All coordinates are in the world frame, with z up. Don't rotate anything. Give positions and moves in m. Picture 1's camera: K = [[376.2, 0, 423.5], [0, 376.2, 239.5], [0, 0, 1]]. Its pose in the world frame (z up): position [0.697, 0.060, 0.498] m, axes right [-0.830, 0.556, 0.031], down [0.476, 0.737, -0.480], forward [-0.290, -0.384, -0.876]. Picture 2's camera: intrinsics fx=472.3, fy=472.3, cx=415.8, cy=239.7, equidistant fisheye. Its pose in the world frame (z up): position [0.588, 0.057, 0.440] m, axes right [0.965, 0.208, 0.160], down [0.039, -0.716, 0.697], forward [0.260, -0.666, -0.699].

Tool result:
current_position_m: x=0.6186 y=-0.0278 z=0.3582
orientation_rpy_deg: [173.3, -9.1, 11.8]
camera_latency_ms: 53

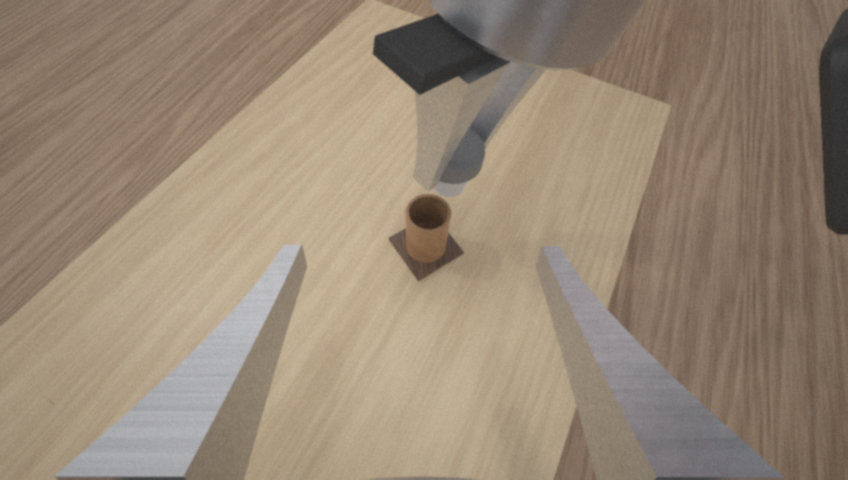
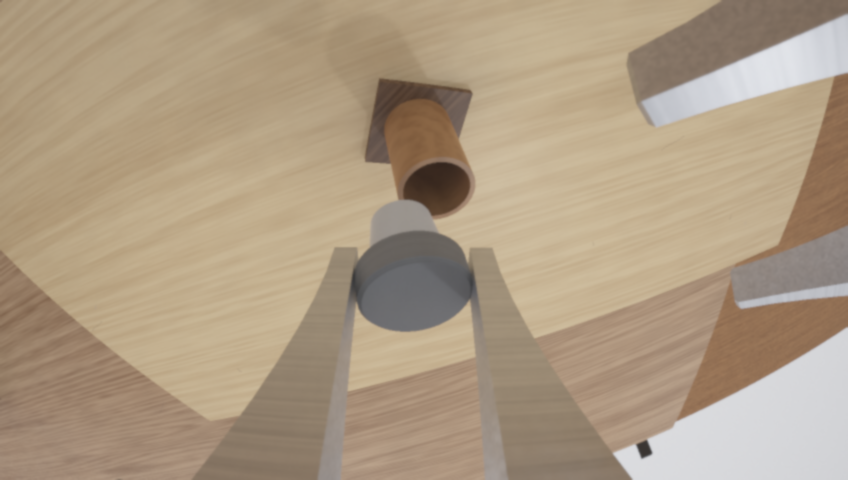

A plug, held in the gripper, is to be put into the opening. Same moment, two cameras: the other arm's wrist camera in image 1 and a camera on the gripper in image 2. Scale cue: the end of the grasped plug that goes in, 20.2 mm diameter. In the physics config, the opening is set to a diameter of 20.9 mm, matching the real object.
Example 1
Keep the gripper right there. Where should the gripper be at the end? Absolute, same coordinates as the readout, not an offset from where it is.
x=0.6186 y=-0.0278 z=0.3582
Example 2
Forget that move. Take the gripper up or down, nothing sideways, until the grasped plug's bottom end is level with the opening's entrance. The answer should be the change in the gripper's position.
x=0.0000 y=0.0000 z=-0.0143
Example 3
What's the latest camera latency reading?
53 ms
